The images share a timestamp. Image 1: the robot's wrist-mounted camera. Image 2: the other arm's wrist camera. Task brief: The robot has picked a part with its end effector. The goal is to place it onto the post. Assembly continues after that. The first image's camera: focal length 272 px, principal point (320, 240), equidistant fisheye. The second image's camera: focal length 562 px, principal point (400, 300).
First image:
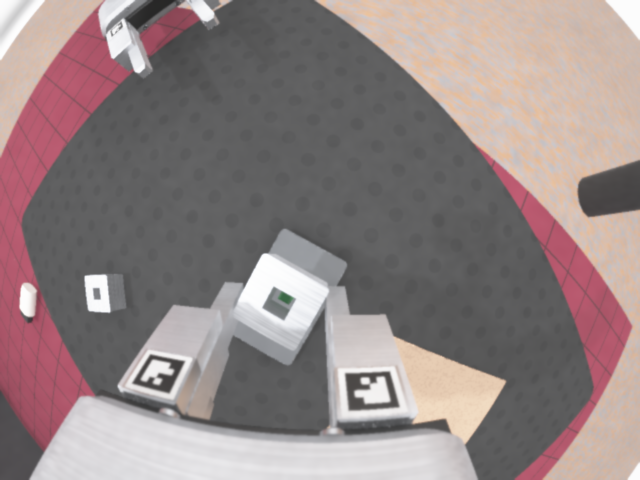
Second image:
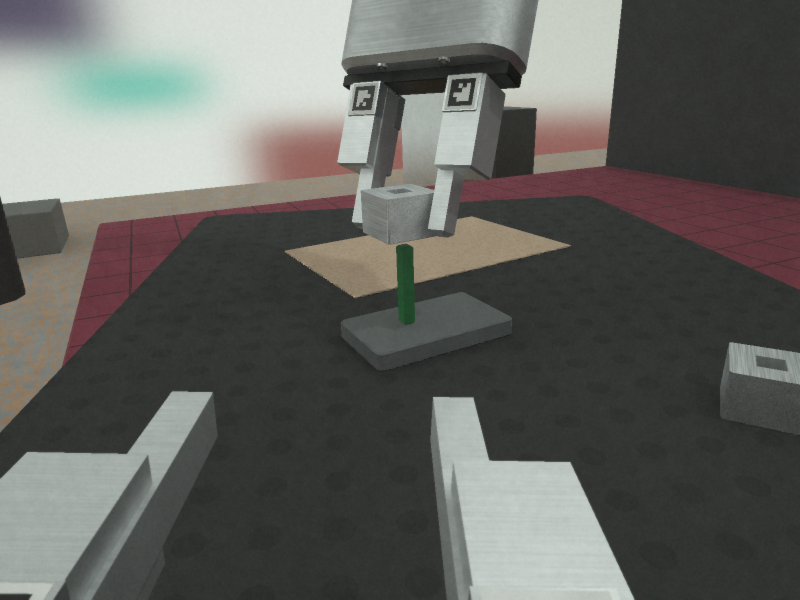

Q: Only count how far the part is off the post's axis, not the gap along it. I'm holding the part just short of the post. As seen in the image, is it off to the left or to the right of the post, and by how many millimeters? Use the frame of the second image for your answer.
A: To the left, 1.6 mm
